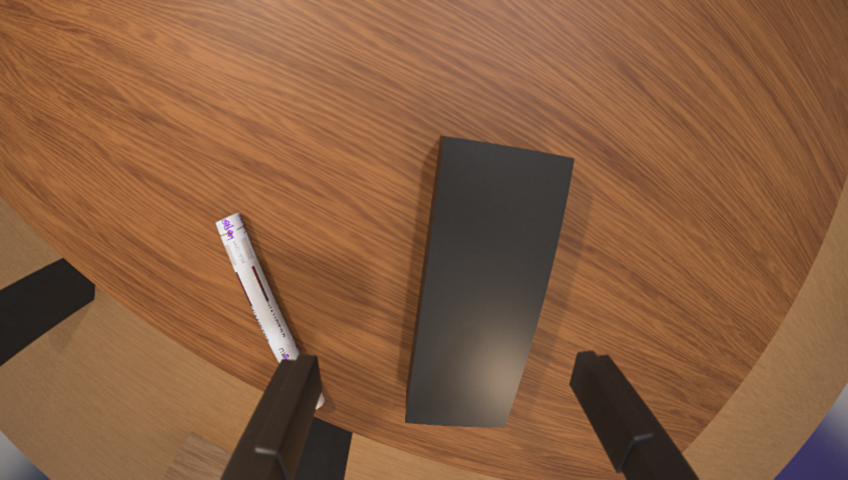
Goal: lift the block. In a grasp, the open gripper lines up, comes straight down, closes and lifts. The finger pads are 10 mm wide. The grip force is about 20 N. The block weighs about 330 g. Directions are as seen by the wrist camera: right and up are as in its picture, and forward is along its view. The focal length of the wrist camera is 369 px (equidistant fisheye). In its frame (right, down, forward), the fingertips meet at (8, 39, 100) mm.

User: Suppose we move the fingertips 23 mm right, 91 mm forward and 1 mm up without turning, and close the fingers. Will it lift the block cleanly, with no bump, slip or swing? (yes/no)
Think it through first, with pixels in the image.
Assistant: Open fingertips: (409, 311) and (547, 309)
Their height above the table: 31 mm
Way in: clear.
The fingers overlap it by 3 mm from their tips.
Width at the pads: 65 mm
Once gripped, the pads press on it about 5° from head-on.
Weight: about 330 g
Center of mass: (478, 297), 2 mm horizontally from the middle of where it's gripped
The pads can hold that.
Answer: yes

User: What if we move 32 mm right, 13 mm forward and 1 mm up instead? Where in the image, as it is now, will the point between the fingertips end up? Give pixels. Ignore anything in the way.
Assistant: (543, 354)

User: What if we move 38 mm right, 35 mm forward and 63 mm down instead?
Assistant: (528, 472)
